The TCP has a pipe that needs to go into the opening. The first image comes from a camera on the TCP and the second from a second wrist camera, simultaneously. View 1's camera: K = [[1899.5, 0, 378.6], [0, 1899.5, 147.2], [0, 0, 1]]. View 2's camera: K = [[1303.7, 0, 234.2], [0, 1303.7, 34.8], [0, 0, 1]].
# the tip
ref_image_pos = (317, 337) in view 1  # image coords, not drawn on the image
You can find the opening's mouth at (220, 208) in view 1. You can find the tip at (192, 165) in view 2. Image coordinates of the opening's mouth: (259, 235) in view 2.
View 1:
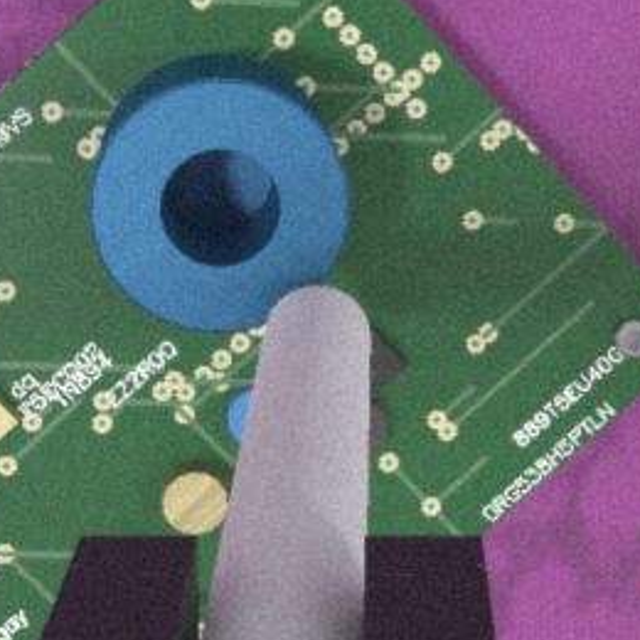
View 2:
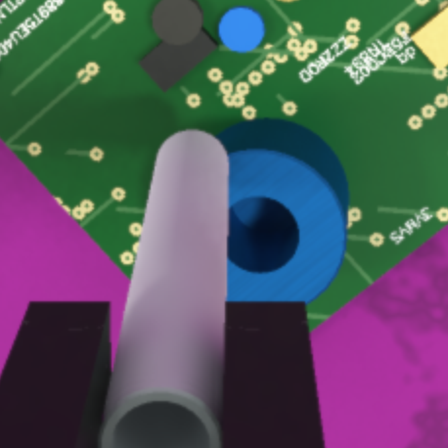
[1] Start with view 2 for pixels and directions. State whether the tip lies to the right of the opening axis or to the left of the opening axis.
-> left
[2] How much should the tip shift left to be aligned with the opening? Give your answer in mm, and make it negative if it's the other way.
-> -11.2
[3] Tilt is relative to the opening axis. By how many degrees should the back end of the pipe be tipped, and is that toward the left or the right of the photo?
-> 5°, toward the left.
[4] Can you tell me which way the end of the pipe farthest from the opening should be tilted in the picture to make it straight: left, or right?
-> Left
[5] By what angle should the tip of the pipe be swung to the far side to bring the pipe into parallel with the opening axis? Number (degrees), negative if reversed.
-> -2
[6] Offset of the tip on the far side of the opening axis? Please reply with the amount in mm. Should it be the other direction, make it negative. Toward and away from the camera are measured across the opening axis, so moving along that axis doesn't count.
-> -7.7
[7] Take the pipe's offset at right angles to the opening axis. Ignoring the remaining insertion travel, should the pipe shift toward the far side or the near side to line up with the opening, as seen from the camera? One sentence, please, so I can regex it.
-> It should shift toward the far side.
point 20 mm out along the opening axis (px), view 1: (225, 262)
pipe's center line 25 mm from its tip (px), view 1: (306, 431)
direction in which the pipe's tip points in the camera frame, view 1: [0.00, -0.19, 0.98]
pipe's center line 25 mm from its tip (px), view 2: (185, 230)
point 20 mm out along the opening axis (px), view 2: (245, 292)
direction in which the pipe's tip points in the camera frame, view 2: [0.00, -0.19, 0.98]
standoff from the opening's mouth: 4.7 mm
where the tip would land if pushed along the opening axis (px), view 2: (197, 154)
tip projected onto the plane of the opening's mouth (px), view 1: (313, 322)
